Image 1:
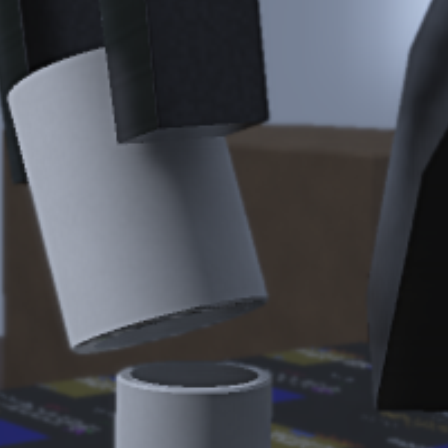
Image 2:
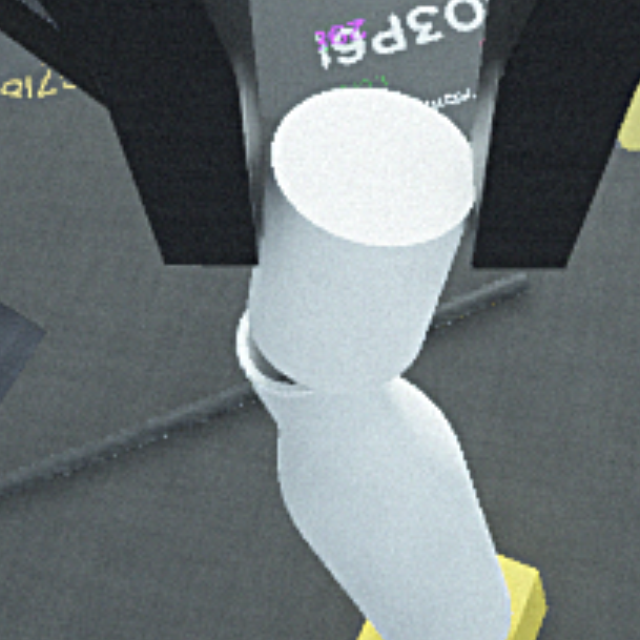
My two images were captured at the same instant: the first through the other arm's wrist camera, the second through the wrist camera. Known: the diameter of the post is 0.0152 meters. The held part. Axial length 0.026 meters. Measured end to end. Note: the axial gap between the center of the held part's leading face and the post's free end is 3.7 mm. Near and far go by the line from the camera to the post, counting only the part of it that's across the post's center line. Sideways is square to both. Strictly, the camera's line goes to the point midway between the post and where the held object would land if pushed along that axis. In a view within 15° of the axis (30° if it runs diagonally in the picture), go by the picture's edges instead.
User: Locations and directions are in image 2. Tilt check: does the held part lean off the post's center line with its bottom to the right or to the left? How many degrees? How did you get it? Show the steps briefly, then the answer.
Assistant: Bottom at (336, 316)
20 mm back along its center line: (365, 204)
If it were straight, that would be at (294, 225)
The difference has a component of 73.2 px to the right
At about 10.0 px/mm, that's 73.2 / 10.0 = 7.3 mm
Its top leans asin(7.3 / 20) = 21° that way, so its bottom points to the left
Answer: 21° left
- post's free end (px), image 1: (194, 374)
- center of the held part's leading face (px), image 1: (170, 327)
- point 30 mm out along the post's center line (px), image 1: (199, 60)
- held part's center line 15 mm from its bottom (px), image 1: (133, 184)
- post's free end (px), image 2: (297, 334)
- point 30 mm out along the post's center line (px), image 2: (224, 197)
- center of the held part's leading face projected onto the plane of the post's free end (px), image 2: (343, 330)
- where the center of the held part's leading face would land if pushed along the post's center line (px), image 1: (170, 364)
